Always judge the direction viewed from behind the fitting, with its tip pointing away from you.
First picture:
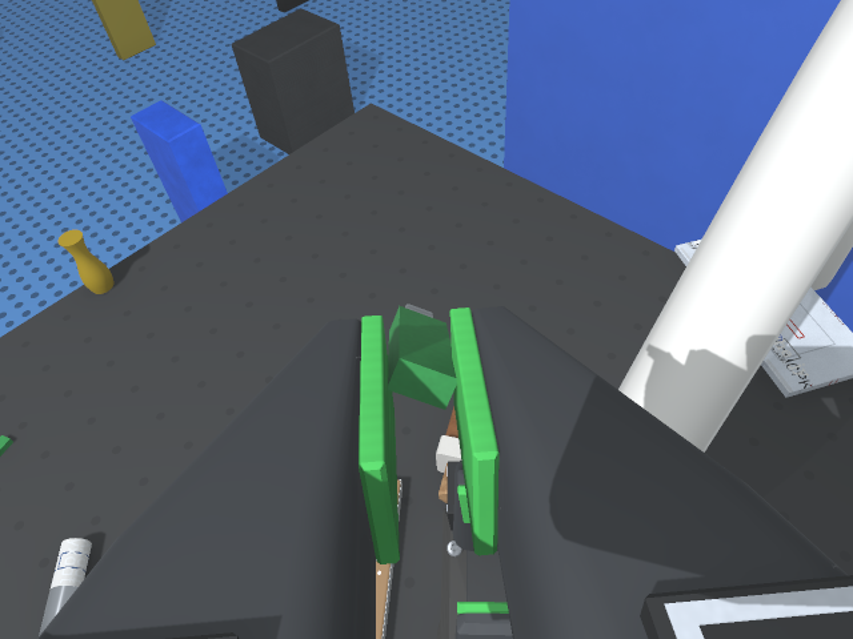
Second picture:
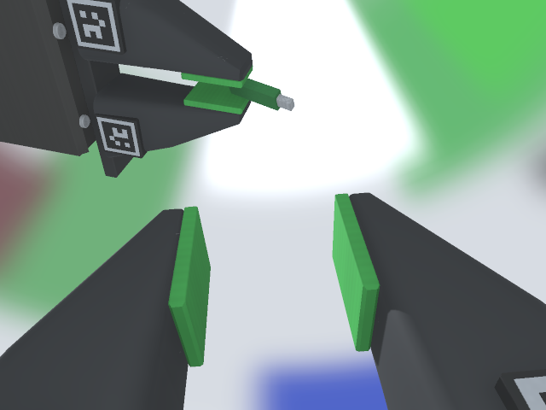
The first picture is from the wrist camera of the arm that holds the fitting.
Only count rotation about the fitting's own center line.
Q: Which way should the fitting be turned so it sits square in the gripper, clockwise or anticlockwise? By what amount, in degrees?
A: anticlockwise, 26°

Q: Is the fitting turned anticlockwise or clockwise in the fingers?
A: clockwise
